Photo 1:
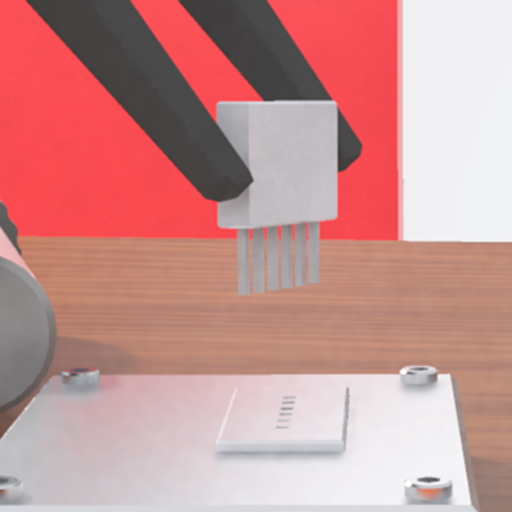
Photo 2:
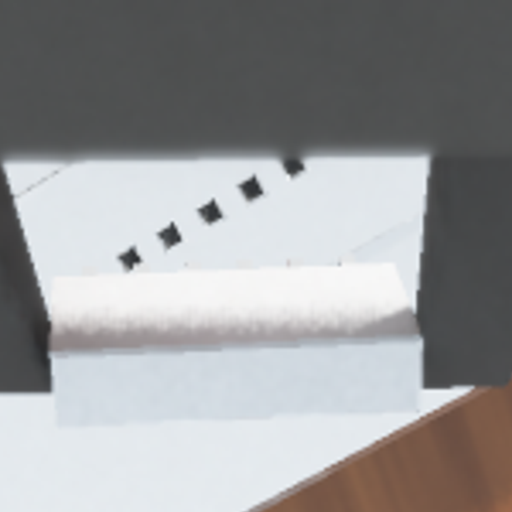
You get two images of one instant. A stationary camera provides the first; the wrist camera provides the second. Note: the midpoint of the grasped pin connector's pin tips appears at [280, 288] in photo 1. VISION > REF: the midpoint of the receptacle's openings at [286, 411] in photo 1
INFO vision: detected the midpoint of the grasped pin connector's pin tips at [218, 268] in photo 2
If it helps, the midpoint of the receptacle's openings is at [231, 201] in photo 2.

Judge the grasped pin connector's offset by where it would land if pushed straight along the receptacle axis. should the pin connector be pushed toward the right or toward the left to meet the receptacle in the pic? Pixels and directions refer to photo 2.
toward the right

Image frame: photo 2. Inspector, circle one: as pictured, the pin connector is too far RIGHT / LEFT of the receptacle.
Left

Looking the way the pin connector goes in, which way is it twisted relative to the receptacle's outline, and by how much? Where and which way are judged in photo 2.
Clockwise, 27°

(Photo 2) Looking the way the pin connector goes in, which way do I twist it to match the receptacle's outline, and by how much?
Counterclockwise, 27°

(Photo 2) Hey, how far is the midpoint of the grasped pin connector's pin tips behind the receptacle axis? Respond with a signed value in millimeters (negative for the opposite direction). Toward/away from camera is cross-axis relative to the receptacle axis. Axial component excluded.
-0.2

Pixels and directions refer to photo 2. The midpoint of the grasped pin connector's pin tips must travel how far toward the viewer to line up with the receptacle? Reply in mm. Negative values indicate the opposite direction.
-0.2

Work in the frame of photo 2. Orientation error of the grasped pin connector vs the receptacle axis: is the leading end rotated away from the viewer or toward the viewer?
Away

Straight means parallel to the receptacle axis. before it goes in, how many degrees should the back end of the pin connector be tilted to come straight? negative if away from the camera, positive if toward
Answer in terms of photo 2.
-2°

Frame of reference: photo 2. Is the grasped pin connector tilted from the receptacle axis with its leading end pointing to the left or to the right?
Left

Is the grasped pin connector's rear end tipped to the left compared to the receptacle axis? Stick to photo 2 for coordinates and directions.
No

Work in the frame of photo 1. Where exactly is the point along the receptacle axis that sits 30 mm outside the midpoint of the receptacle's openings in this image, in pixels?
[283, 175]

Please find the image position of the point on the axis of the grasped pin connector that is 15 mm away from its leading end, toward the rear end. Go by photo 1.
[279, 168]

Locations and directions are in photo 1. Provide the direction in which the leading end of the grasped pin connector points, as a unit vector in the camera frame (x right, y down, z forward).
[0.00, 0.99, 0.12]

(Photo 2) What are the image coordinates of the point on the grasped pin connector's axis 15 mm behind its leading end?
[231, 339]

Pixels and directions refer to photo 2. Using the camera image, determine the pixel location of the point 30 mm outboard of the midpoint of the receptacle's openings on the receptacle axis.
[232, 344]

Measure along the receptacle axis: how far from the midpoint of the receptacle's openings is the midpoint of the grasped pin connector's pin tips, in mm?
15.9 mm

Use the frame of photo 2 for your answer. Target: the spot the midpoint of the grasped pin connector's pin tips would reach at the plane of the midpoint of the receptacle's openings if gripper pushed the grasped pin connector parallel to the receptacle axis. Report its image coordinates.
[219, 199]

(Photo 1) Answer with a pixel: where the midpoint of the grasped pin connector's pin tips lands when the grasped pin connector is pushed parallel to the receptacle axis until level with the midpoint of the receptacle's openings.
[281, 412]

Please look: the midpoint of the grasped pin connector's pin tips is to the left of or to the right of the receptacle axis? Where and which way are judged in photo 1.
Left

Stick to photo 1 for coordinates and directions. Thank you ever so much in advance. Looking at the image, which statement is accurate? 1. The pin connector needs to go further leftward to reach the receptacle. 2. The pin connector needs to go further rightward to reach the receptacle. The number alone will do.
2
